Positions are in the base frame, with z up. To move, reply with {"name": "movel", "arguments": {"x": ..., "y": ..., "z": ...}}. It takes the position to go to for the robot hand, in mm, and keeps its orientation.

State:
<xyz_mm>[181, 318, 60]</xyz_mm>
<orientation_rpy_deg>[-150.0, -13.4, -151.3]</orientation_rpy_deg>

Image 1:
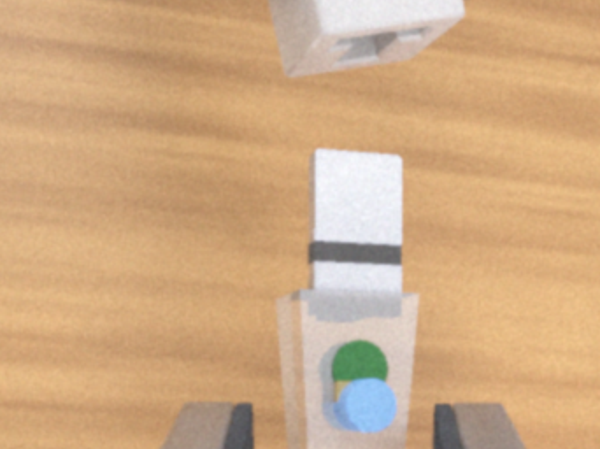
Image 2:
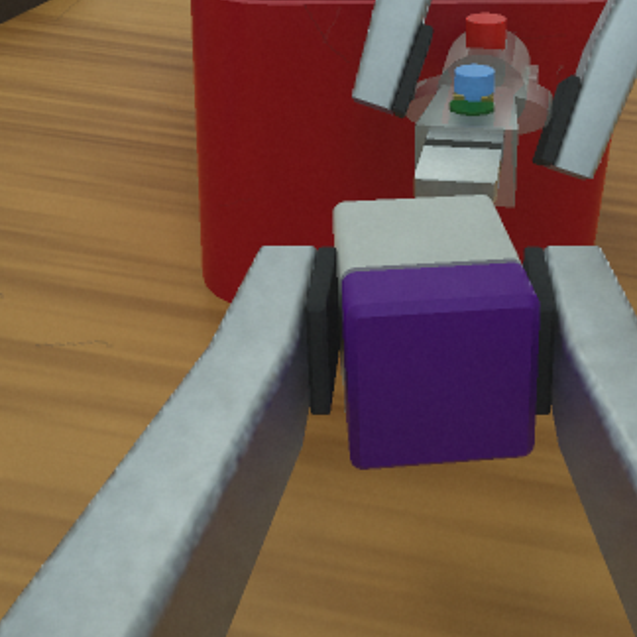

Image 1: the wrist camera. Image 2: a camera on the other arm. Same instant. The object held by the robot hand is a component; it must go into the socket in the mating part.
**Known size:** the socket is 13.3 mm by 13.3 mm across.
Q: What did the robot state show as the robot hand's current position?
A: [181, 318, 60]
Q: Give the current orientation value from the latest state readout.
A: [-150.0, -13.4, -151.3]
